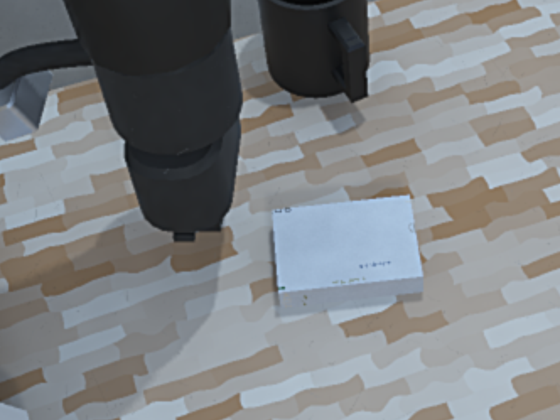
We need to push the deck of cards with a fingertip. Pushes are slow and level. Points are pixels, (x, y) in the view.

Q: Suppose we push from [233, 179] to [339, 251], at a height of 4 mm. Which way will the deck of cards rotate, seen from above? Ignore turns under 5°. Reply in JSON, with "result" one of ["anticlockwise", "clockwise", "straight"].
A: {"result": "anticlockwise"}
